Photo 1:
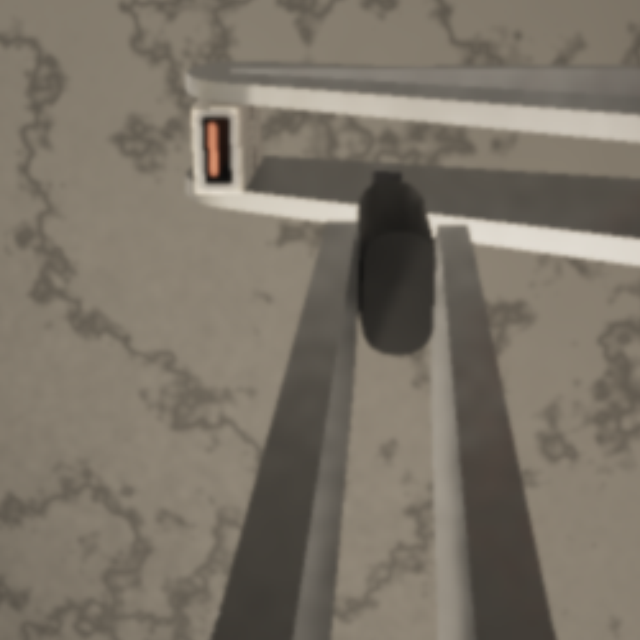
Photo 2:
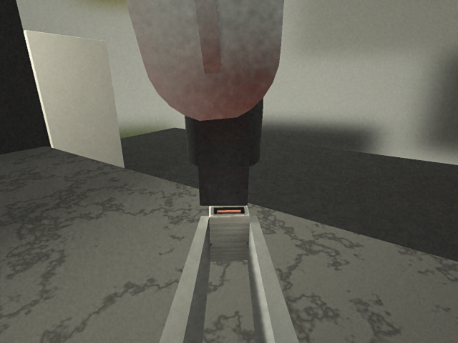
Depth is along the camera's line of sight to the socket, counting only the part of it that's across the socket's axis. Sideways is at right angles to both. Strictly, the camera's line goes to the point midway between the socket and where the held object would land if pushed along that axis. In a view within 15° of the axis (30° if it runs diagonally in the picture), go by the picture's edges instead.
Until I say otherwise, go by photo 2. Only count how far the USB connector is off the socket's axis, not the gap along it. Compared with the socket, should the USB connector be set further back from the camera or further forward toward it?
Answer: Further back

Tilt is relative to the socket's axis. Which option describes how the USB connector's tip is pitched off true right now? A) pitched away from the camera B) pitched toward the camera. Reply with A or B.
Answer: A

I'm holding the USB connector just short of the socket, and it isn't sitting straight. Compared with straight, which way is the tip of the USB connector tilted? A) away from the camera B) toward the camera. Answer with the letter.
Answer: A

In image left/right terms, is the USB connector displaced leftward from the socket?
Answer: Yes
